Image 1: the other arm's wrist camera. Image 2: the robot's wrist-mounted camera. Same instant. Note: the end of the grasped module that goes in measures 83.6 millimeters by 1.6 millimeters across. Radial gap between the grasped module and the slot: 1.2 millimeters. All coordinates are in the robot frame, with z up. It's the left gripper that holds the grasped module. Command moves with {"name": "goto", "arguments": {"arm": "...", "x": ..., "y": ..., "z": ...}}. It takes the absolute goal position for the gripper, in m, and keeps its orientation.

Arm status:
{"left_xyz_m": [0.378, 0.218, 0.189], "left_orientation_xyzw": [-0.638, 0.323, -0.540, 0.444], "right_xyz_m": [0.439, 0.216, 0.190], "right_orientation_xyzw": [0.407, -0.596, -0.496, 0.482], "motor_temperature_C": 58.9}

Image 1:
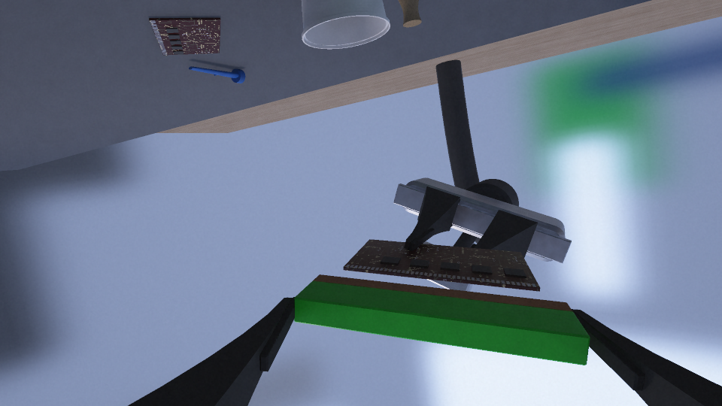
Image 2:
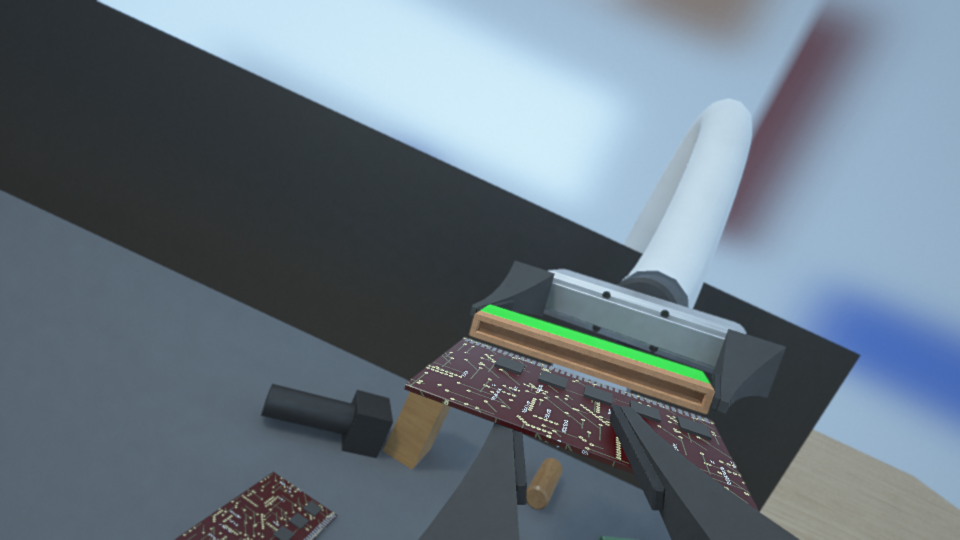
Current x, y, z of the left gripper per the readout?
[0.378, 0.218, 0.189]
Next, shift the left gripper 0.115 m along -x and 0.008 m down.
{"name": "goto", "arguments": {"arm": "left", "x": 0.263, "y": 0.218, "z": 0.181}}
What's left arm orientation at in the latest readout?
[-0.638, 0.323, -0.540, 0.444]
